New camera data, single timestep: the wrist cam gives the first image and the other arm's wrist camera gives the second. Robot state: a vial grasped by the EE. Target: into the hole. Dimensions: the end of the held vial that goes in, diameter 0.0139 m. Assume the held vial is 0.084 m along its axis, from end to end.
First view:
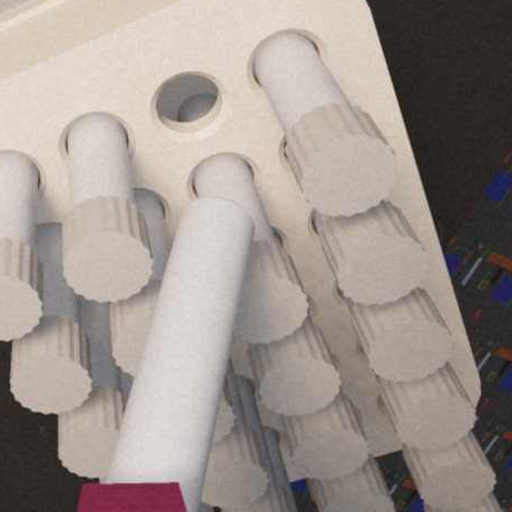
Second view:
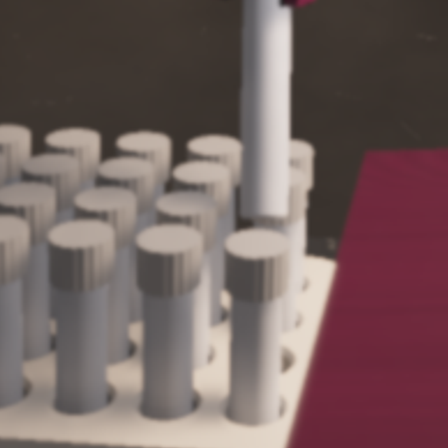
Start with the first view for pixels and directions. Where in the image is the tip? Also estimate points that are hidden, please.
(218, 220)
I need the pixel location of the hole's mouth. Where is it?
(189, 107)
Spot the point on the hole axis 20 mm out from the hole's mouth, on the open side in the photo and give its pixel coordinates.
(202, 150)
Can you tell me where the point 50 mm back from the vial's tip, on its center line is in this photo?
(160, 456)
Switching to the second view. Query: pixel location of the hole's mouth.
(264, 359)
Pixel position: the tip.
(263, 217)
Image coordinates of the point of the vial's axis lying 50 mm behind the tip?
(266, 43)
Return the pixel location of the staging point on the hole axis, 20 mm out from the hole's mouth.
(266, 295)
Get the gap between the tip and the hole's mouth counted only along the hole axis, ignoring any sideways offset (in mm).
43 mm
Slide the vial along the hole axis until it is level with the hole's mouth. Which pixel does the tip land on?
(260, 357)
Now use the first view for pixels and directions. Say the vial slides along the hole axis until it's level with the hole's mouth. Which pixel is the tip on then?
(187, 114)
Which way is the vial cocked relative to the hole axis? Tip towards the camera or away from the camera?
Towards
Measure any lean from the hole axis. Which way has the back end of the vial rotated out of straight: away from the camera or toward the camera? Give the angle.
Away from the camera, 6°
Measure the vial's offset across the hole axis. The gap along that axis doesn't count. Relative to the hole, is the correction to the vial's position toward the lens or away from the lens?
Toward the lens
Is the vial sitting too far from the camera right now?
Yes
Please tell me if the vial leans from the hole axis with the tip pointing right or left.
Right
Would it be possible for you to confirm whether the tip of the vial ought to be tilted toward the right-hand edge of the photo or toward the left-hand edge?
It ought to be tilted toward the left-hand edge.
